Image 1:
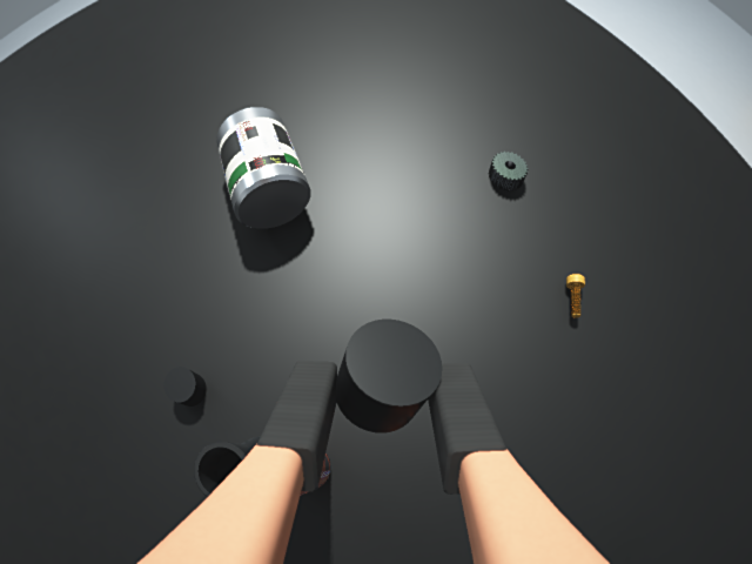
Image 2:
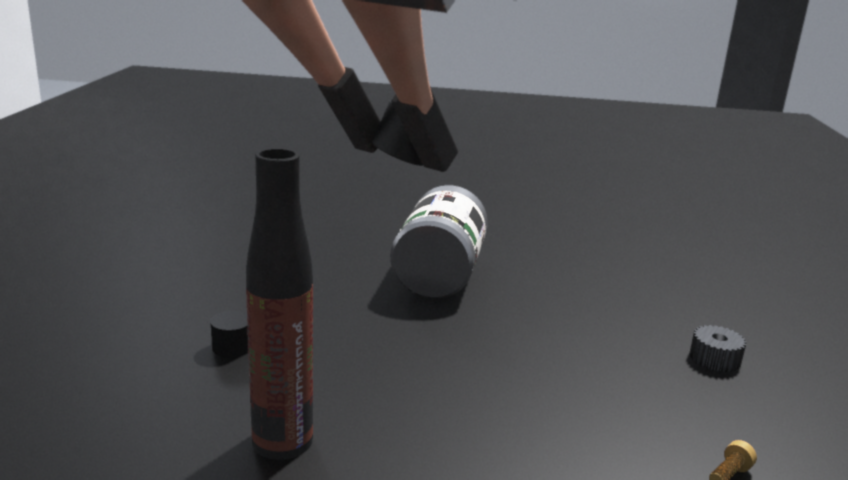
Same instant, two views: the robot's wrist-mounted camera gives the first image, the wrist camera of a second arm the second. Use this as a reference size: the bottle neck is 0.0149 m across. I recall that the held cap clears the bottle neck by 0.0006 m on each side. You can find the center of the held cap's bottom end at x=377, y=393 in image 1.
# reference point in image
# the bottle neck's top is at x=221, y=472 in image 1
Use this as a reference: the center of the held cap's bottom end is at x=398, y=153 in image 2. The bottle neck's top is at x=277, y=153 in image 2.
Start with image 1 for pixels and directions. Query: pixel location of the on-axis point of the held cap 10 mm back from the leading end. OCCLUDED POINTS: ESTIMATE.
x=388, y=372

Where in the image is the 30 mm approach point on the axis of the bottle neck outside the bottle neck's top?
x=158, y=473

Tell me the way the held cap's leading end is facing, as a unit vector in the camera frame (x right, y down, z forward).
[-0.23, 0.64, 0.74]

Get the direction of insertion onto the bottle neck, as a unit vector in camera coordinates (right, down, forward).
[0.01, 0.41, 0.91]

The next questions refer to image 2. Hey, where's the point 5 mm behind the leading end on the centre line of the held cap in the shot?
x=404, y=140

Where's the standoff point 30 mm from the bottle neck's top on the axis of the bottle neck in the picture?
x=275, y=65

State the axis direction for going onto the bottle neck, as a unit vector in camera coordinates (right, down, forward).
[-0.06, 0.92, 0.39]

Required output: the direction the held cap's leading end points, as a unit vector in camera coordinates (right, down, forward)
[-0.40, 0.88, 0.26]

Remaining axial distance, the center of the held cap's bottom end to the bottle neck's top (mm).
4 mm

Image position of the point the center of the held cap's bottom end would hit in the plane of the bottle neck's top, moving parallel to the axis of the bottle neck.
x=397, y=163

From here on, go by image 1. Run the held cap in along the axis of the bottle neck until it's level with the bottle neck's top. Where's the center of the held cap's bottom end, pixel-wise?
x=377, y=395

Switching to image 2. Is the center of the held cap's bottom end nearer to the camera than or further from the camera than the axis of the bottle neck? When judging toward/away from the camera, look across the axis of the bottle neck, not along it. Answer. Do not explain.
Nearer

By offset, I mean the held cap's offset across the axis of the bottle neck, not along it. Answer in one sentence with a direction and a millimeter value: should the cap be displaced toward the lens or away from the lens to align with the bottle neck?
It should be displaced 8 mm away from the lens.

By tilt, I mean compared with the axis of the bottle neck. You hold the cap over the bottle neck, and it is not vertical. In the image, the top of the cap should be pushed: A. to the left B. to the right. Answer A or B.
A

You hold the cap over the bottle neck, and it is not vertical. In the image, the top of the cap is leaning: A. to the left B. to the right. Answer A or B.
B

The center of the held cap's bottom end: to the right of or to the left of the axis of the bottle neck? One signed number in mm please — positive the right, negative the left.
41

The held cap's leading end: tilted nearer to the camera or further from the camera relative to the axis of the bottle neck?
Nearer
